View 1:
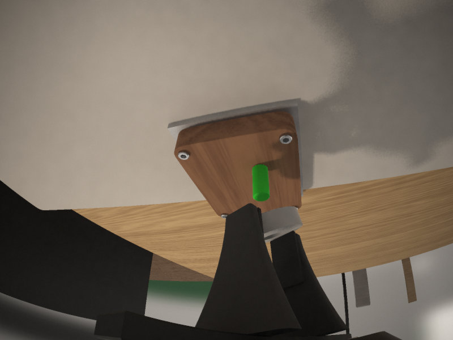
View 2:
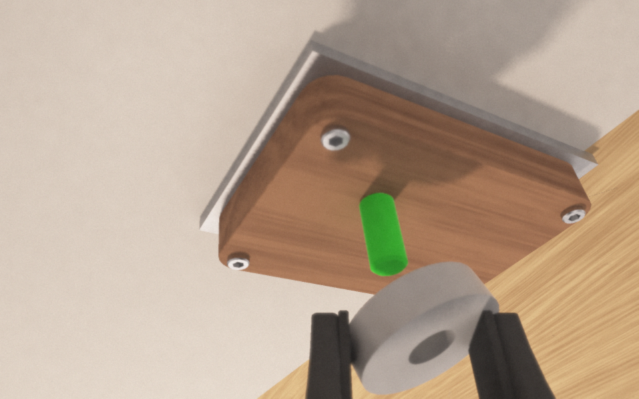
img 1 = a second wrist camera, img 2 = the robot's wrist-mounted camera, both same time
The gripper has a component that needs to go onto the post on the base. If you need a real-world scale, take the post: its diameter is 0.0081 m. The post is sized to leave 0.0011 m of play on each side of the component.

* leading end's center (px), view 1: (266, 219)
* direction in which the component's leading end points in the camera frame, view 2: [-0.41, -0.64, 0.65]

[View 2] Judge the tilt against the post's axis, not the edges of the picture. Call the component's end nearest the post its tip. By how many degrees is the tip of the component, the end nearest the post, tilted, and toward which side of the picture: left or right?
20° to the left

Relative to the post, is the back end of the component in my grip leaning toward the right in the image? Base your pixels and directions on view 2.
Yes
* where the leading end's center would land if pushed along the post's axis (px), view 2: (399, 265)

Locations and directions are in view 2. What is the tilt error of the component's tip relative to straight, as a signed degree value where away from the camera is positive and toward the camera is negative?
+3°

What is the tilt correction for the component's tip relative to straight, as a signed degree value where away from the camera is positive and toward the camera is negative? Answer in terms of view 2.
-3°
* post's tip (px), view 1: (261, 198)
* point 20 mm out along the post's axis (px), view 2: (408, 359)
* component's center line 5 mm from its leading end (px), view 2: (423, 333)
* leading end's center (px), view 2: (409, 313)
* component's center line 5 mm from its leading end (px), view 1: (269, 229)
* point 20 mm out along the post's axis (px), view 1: (262, 237)

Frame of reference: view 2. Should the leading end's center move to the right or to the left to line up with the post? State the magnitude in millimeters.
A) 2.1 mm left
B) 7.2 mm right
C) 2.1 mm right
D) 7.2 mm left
A

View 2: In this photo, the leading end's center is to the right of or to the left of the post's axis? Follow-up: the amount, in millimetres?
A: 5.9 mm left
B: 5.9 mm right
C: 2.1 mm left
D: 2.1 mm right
D
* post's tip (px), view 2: (389, 268)
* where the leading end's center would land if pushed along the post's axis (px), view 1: (265, 199)
